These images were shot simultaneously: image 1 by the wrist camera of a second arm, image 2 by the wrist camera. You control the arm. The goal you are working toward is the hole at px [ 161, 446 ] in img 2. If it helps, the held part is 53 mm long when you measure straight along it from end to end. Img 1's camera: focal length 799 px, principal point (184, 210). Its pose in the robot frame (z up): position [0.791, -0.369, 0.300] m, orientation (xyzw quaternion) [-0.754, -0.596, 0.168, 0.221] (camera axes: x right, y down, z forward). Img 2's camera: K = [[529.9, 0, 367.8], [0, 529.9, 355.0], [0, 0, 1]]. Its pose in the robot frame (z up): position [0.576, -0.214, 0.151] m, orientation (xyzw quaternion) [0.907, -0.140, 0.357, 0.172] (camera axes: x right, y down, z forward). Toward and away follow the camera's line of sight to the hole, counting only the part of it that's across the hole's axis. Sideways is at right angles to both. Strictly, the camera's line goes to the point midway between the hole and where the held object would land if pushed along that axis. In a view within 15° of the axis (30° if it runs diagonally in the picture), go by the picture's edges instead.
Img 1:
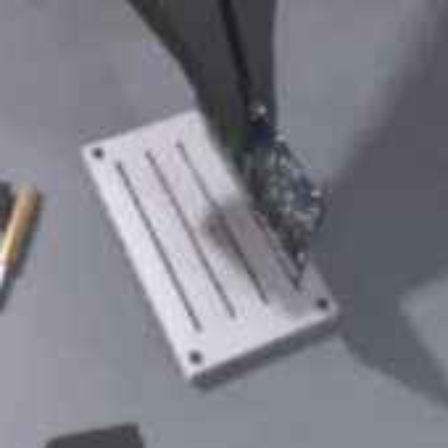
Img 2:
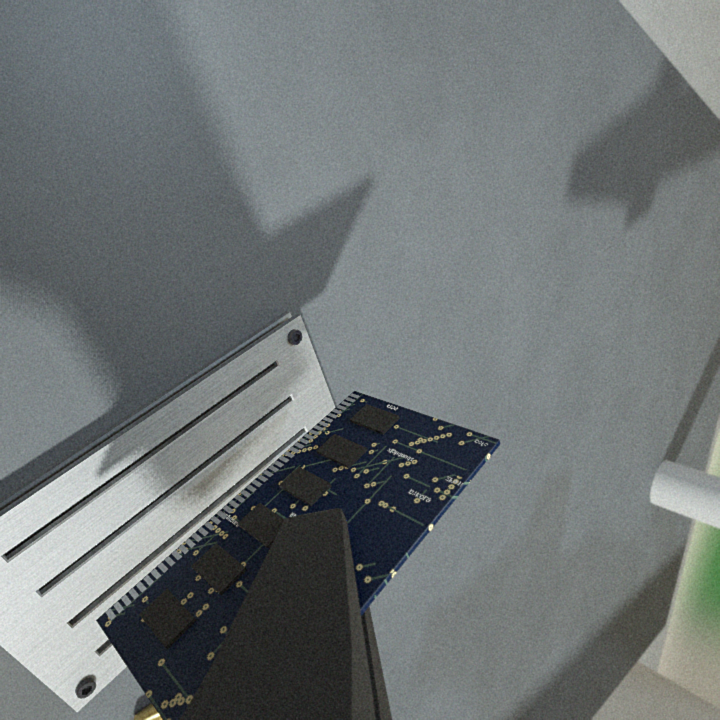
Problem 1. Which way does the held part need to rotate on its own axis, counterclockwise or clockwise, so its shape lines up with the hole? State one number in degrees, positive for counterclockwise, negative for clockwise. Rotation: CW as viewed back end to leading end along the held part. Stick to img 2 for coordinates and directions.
-1

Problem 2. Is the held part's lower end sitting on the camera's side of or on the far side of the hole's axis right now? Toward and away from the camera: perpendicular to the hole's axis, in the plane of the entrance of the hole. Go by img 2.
Far side

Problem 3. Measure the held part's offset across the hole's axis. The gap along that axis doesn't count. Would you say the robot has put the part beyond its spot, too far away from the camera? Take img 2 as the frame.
Yes

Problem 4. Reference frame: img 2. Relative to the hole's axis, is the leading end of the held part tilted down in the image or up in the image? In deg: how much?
2° down

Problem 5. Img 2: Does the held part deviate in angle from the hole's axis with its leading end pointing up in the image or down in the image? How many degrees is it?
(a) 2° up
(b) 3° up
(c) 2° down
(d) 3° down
c
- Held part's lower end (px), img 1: (243, 189)
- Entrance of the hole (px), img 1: (250, 205)
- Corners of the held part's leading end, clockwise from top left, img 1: (196, 113), (199, 112), (297, 276), (293, 278)
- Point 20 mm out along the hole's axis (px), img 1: (254, 179)
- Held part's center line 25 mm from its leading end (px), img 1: (250, 153)
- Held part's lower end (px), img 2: (246, 488)
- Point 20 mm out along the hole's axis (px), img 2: (193, 471)
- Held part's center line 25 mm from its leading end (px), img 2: (303, 525)
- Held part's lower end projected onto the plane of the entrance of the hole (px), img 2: (197, 453)
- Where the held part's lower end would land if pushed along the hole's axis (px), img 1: (238, 226)
